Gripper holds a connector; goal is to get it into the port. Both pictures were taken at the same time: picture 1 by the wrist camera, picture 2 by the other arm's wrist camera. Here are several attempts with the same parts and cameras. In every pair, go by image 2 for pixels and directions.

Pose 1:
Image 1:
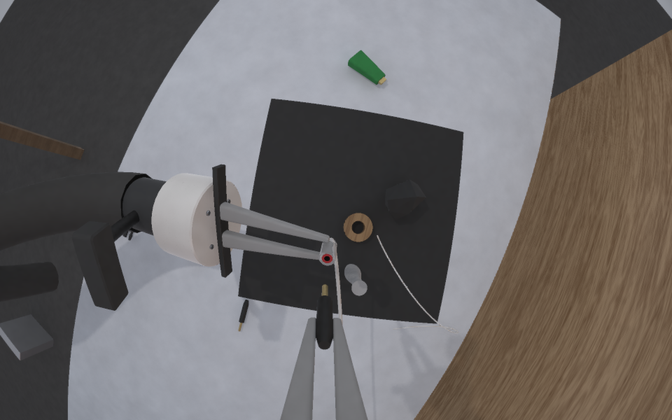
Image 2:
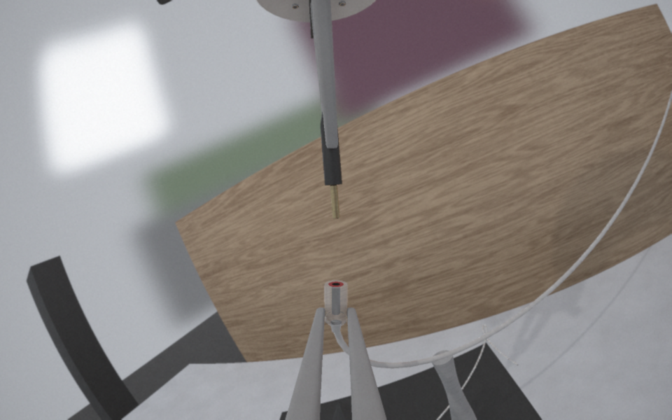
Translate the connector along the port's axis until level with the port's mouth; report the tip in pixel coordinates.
(336, 283)

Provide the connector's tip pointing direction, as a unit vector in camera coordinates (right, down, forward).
[0.08, 1.00, 0.04]

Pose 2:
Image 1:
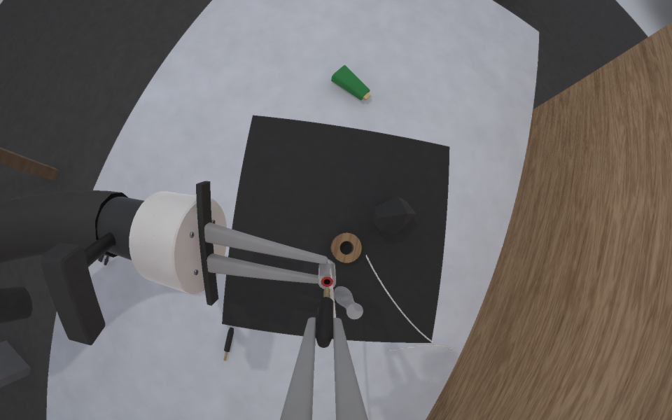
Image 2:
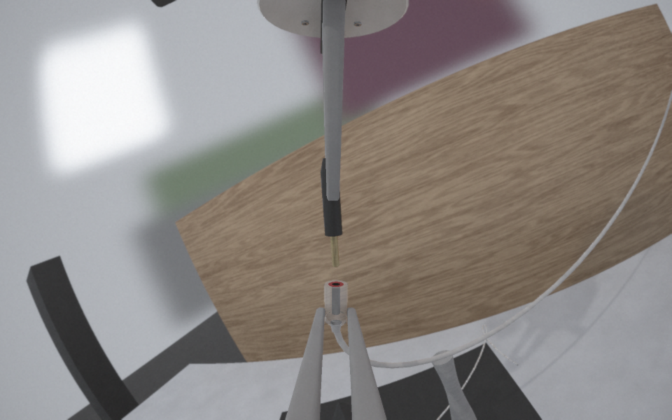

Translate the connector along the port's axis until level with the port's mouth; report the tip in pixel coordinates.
(335, 284)

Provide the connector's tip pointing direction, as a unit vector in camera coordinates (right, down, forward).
[0.07, 0.99, 0.15]

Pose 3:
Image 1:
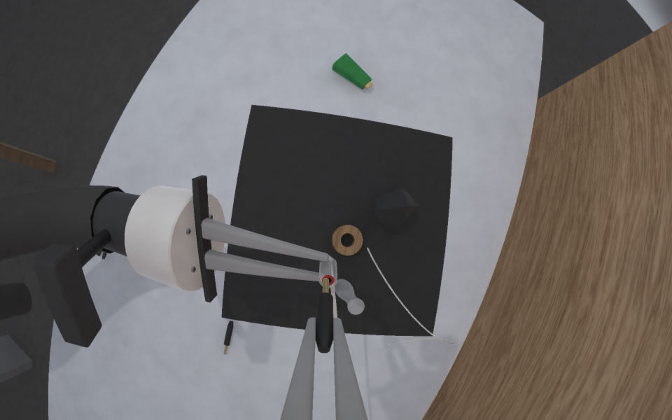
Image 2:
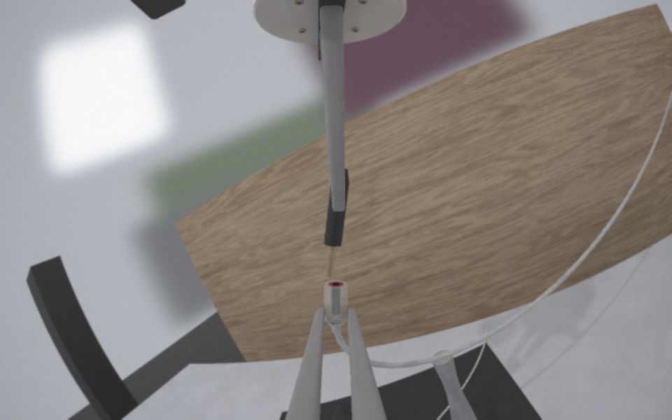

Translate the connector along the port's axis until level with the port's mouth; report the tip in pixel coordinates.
(328, 285)

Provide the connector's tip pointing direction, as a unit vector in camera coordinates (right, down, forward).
[-0.12, 0.99, 0.12]

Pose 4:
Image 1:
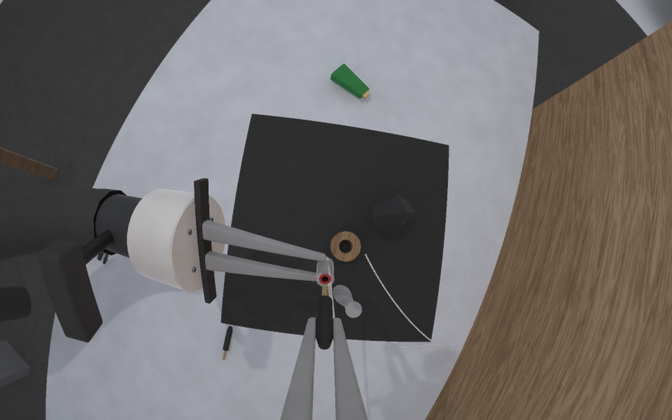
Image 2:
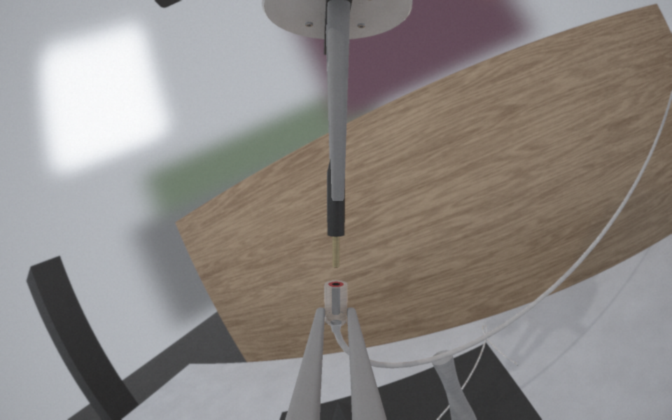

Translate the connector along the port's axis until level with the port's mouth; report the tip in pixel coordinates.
(336, 284)

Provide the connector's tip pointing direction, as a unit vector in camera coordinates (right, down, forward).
[0.00, 0.99, 0.12]

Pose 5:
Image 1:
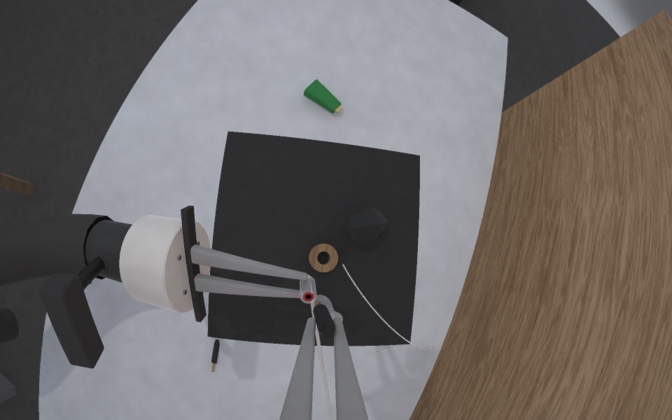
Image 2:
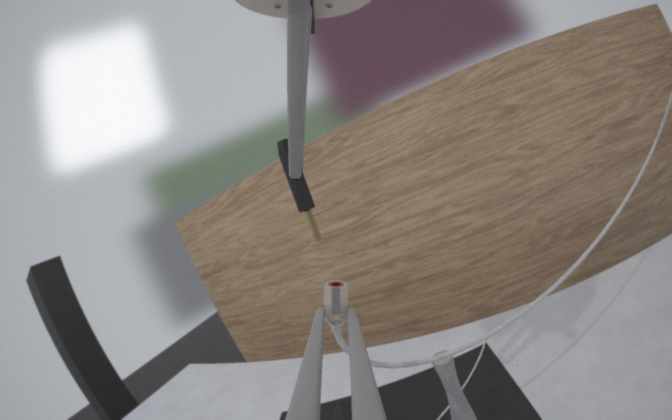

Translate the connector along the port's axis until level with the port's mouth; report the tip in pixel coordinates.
(319, 280)

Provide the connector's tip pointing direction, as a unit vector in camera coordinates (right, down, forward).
[0.34, 0.94, 0.10]

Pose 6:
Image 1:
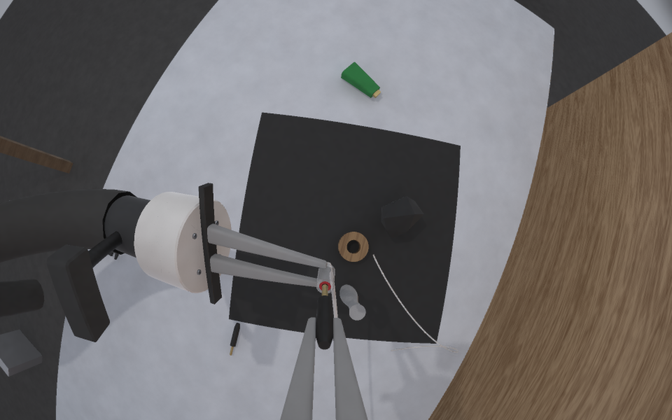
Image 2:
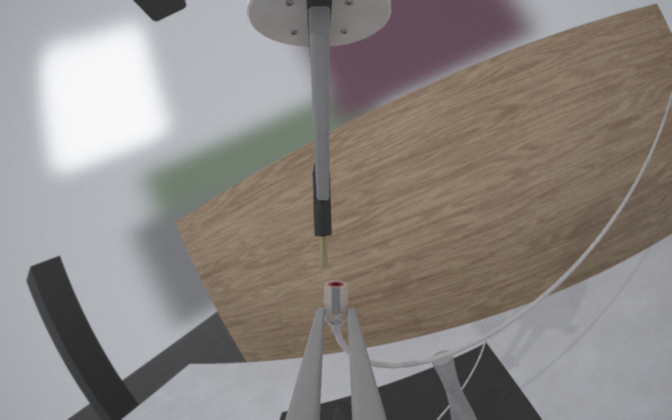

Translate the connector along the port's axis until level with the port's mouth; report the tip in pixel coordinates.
(324, 284)

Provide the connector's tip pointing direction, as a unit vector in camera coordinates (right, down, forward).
[0.03, 1.00, 0.07]
